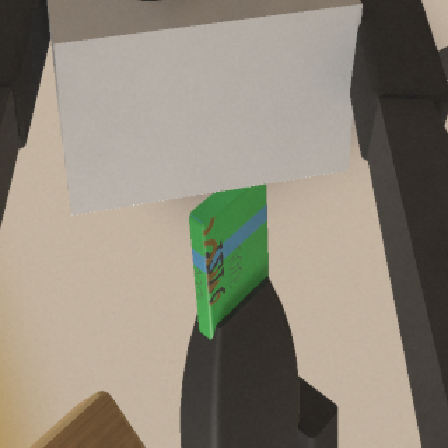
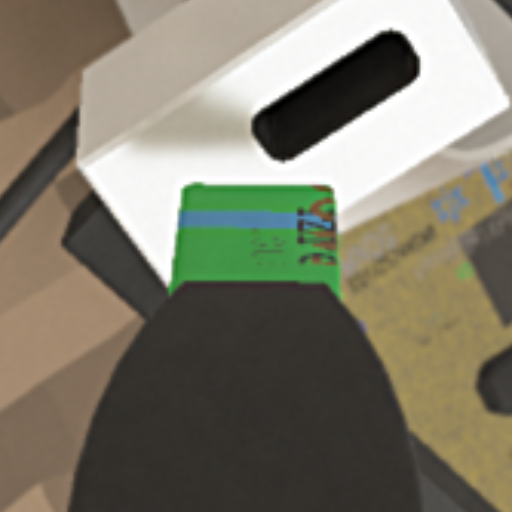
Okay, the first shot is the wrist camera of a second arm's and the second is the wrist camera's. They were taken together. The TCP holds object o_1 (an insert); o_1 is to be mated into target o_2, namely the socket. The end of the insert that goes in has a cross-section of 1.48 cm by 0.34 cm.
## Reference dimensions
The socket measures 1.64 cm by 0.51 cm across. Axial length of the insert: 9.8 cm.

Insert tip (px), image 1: [228, 192]
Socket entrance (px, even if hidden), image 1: [158, 151]
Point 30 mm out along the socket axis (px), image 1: [164, 295]
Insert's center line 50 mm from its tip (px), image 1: [240, 391]
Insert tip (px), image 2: [258, 199]
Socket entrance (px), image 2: [335, 96]
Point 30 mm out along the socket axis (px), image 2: [367, 222]
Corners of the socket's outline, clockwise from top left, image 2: [251, 122], [394, 28], [421, 71], [278, 162]
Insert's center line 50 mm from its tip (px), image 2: [247, 473]
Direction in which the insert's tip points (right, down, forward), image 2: [0.05, -0.55, 0.83]
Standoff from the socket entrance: 9.0 mm
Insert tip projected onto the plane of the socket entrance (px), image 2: [253, 163]
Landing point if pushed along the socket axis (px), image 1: [228, 146]

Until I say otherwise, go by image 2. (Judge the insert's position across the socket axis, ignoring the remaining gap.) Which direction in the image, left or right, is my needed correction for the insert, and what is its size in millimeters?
Right, 9.2 mm

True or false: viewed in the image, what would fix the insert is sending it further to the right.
True

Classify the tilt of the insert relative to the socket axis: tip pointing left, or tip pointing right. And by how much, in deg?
Right, 4°

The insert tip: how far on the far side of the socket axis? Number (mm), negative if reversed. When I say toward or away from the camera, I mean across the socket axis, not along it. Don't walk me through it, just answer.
+4.9

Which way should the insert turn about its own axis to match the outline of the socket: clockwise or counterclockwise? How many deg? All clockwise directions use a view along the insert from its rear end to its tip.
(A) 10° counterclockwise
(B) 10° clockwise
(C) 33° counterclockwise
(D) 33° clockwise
C
